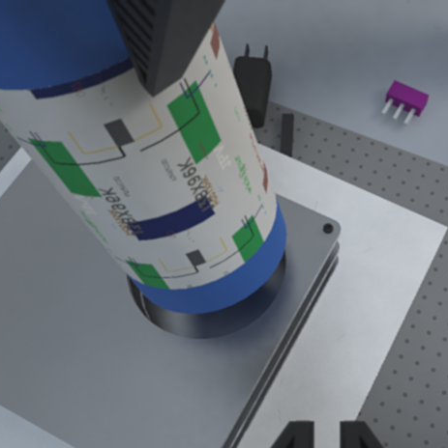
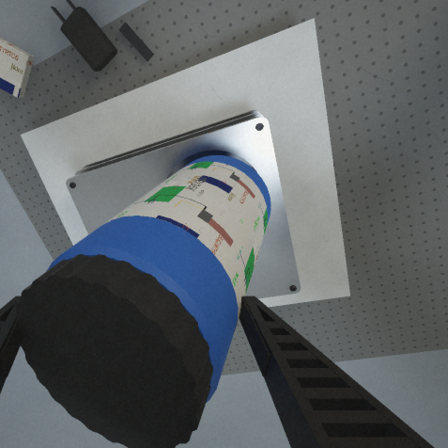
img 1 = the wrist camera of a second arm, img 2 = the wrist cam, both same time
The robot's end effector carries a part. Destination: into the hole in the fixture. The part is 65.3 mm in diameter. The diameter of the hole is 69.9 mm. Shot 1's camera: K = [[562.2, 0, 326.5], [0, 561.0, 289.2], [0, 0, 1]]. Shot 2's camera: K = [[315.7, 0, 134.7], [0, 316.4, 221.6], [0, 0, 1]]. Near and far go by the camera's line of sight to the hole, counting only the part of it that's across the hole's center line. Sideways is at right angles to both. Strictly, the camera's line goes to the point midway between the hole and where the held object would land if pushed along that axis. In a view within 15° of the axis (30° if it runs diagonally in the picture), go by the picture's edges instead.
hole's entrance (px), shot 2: (211,199)
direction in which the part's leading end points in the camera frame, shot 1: [0.16, 0.53, 0.83]
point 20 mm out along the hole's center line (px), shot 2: (211,210)
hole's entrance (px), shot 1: (206,262)

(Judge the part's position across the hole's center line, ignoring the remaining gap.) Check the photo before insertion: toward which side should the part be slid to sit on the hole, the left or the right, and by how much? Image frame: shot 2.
The left, 4 mm

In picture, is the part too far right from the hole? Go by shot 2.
Yes

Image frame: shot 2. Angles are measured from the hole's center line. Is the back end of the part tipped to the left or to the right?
left

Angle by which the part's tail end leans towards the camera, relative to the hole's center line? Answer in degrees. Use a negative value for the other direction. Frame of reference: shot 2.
3

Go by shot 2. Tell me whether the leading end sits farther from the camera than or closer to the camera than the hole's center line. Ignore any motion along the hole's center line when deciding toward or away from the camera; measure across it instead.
closer

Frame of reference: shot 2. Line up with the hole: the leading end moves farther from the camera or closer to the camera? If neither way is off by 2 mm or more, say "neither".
farther
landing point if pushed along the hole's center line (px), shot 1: (217,263)
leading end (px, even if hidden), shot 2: (217,204)
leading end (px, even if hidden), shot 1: (210,247)
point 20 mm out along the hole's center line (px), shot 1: (197,243)
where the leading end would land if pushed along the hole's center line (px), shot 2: (216,195)

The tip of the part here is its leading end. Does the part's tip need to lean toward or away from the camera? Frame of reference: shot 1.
It needs to lean away from the camera.

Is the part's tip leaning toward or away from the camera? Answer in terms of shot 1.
It's leaning toward the camera.

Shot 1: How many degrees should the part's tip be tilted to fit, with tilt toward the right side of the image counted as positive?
-4°
